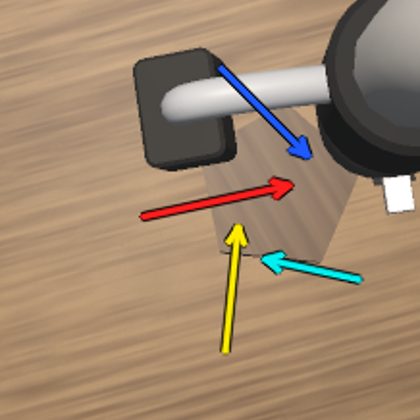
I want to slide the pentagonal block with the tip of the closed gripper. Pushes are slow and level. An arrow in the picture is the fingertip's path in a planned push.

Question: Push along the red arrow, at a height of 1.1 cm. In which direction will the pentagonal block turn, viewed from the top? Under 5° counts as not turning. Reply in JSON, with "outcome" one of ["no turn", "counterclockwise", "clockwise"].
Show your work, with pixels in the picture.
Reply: The push goes from (143, 216) to (289, 185).
In the picture, it goes mostly right.
The center of mass is at (276, 188).
The push's line passes through the center of mass.
Pushing right, through the center of mass, slides it with almost no turn.
Answer: {"outcome": "no turn"}
